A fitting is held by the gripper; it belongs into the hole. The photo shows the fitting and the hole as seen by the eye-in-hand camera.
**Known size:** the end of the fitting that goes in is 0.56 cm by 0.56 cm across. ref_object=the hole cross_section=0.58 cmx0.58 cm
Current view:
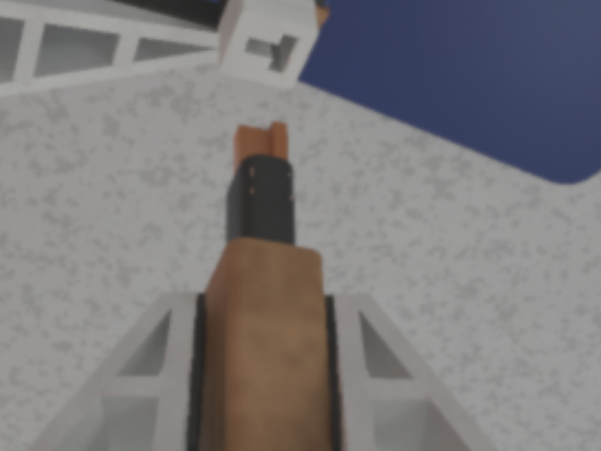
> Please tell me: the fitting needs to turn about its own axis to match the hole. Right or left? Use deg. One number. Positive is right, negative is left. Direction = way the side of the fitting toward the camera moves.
2.9
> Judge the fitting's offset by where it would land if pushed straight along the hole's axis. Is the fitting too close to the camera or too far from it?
Too far
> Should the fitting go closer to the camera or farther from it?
Closer
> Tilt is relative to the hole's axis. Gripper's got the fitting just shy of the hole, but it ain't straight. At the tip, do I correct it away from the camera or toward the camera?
Away
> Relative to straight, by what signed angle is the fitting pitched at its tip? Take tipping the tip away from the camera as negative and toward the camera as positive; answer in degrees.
+6.0°
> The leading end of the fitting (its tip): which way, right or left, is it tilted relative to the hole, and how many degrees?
Right, 2.1°
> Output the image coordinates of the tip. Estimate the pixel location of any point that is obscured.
(258, 133)
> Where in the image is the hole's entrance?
(268, 51)
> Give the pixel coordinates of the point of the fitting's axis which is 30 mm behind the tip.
(261, 347)
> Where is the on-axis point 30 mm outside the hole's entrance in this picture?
(281, 227)
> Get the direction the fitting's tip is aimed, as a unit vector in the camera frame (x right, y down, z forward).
[0.00, -0.82, 0.57]
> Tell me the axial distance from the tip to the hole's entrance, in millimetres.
10.4 mm
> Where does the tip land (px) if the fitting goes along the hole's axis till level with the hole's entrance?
(255, 78)
